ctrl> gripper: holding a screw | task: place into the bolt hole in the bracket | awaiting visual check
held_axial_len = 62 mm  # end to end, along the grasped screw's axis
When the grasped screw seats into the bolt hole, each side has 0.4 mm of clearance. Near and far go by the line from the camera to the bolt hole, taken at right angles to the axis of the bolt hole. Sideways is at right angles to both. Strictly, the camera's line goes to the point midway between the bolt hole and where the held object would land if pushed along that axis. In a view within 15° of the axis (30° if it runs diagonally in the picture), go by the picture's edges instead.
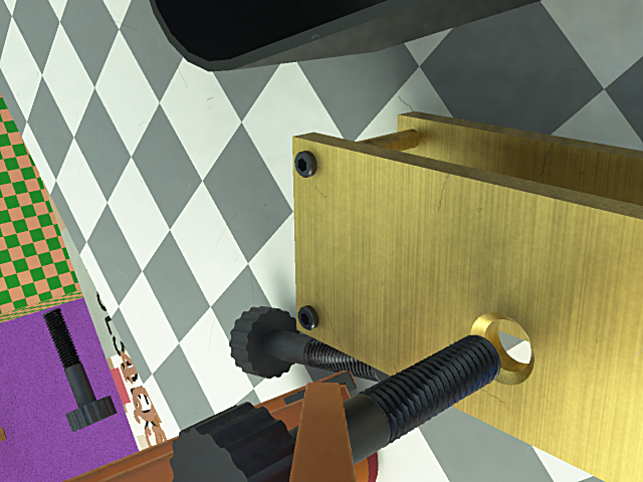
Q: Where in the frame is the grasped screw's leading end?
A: [480, 357]
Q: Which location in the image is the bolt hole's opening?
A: [501, 349]
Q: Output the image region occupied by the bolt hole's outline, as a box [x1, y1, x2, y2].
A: [478, 322, 525, 375]
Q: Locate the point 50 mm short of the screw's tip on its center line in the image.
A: [282, 470]
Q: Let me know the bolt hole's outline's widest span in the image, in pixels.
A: 57 px
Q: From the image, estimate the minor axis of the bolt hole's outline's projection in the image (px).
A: 41 px
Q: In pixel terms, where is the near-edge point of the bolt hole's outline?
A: [519, 338]
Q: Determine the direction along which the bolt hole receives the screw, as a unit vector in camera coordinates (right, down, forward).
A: [0.73, -0.24, 0.64]
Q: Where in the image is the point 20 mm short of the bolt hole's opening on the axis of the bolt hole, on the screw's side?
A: [435, 385]
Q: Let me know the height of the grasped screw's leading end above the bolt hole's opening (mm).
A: 4.7 mm
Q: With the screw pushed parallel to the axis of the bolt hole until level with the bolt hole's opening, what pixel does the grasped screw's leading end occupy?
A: [495, 349]
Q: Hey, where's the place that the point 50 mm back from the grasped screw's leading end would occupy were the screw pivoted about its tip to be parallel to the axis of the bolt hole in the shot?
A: [282, 468]
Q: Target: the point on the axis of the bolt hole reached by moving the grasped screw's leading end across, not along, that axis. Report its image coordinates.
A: [486, 357]
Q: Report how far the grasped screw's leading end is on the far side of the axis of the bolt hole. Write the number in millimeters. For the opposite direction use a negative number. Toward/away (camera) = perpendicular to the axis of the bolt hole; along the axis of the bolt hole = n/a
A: 1.4
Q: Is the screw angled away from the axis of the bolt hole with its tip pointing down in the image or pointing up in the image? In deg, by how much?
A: 0°
